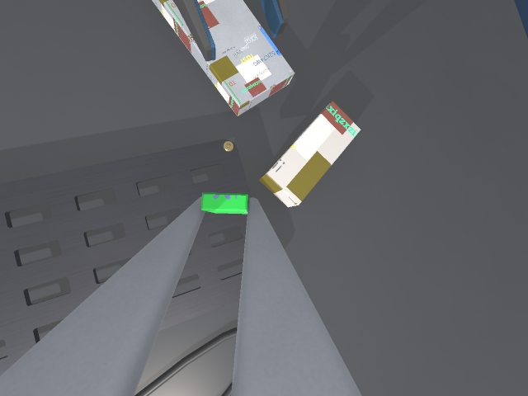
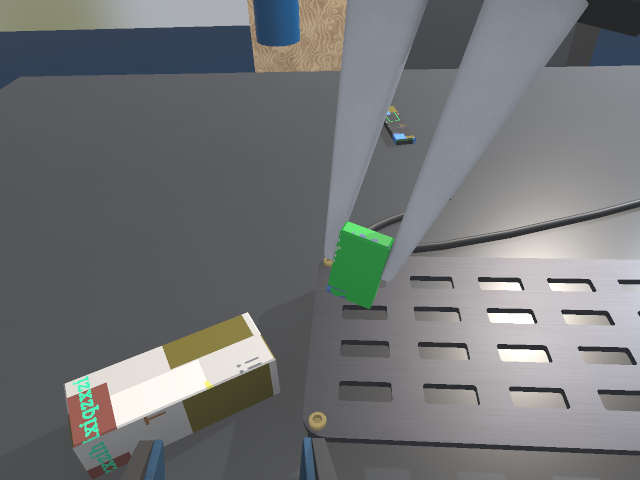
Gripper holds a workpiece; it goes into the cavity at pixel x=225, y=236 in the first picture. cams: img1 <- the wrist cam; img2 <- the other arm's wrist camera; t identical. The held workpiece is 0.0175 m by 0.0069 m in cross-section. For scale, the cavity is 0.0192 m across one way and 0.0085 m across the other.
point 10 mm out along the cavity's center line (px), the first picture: (226, 237)
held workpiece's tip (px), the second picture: (350, 295)

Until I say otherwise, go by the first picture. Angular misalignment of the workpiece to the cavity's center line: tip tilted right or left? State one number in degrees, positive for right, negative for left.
11.2

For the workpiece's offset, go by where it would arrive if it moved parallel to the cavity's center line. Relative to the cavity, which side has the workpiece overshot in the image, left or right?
Right

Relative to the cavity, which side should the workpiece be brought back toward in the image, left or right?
Left

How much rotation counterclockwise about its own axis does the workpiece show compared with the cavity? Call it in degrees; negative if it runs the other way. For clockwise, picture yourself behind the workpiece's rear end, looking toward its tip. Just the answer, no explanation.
-18.1
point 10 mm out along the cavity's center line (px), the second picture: (365, 295)
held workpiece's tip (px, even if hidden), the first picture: (232, 206)
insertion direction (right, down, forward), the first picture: [-0.23, 0.11, 0.97]
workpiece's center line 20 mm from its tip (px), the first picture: (227, 203)
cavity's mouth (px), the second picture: (364, 312)
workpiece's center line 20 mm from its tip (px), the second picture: (361, 256)

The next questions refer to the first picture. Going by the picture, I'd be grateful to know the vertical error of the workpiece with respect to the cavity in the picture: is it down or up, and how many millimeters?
Up, 15.9 mm
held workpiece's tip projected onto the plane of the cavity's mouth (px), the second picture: (350, 338)
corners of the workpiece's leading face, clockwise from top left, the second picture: (332, 282), (373, 298), (368, 309), (326, 292)
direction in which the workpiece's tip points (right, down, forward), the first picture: [-0.04, 0.10, 0.99]
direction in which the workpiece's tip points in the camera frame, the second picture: [-0.15, 0.75, 0.65]

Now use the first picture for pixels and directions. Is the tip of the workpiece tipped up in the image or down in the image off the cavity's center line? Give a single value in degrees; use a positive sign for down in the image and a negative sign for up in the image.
-0.5
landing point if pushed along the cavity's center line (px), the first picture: (228, 209)
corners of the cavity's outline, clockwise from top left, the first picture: (207, 234), (239, 224), (242, 238), (211, 248)
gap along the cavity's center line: 23.7 mm

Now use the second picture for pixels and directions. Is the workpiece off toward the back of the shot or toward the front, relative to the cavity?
Toward the front

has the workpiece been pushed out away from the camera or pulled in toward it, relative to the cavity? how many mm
pulled in toward the camera, 14.9 mm

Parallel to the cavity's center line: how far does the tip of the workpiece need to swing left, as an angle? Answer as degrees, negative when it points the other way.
-10.9

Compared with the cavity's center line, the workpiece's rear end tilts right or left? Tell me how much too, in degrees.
10.9° right

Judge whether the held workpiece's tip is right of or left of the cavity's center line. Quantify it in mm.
5.8 mm left
